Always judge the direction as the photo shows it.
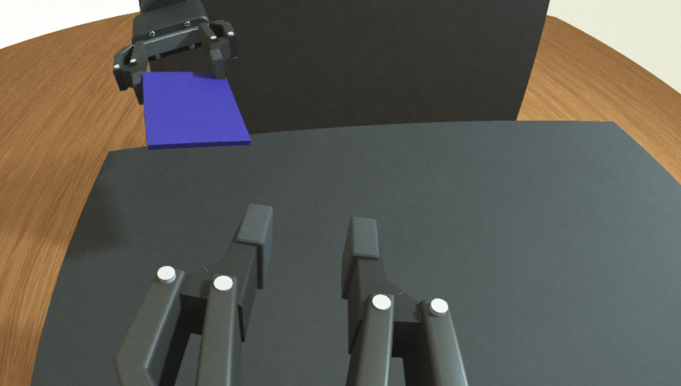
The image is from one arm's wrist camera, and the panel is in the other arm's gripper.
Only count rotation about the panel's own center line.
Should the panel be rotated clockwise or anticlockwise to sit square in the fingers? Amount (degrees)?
19° anticlockwise

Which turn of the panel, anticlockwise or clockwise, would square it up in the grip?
Anticlockwise
